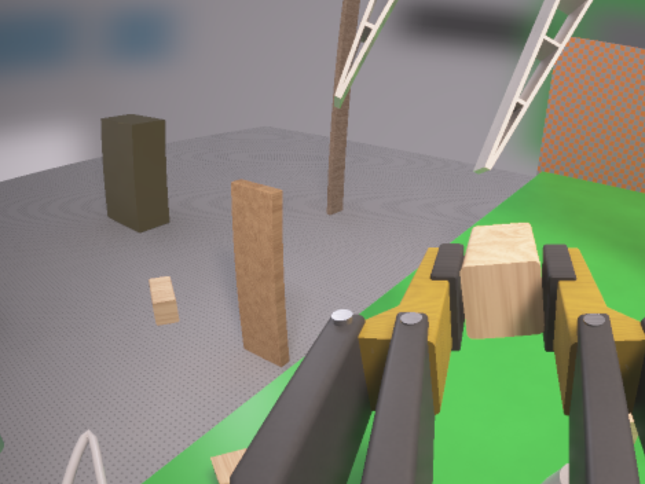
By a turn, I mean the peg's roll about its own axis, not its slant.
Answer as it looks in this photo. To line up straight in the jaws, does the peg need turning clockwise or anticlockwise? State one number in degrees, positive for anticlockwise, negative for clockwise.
-5
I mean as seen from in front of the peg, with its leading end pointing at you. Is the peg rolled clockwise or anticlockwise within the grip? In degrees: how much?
5 degrees clockwise
